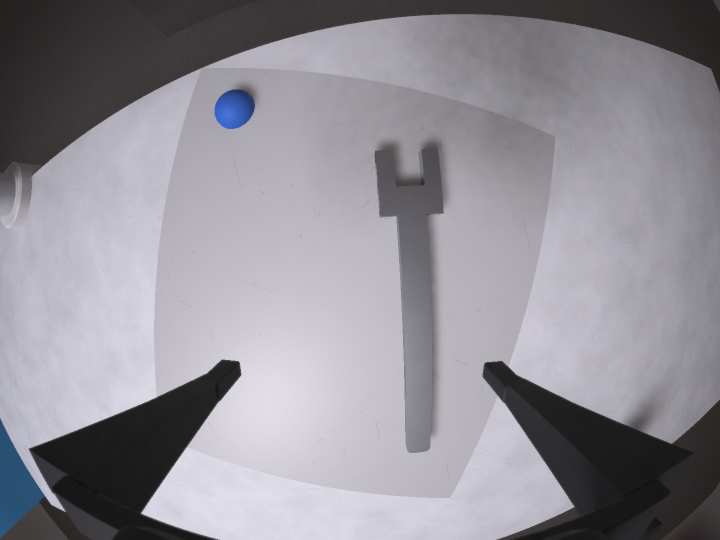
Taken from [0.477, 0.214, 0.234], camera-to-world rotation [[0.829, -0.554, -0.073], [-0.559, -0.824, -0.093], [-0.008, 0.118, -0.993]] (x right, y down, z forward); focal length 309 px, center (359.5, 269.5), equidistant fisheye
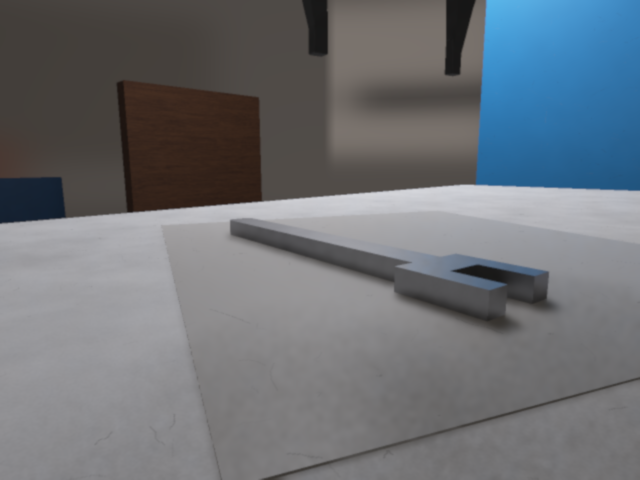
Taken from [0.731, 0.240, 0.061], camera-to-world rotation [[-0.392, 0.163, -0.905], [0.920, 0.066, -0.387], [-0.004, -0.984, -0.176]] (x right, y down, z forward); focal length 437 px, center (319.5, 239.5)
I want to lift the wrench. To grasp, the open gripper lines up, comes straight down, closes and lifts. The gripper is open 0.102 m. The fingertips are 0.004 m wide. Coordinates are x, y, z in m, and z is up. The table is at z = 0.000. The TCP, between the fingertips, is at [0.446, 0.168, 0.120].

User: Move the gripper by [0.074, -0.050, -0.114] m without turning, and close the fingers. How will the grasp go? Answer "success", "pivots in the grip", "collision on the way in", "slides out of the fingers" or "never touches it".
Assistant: collision on the way in

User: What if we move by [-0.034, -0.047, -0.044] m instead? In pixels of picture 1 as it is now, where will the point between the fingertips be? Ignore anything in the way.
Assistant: [358, 427]

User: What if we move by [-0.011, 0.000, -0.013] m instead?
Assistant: [341, 373]

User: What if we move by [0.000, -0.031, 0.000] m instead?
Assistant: [401, 424]

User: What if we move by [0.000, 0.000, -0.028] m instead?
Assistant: [362, 349]
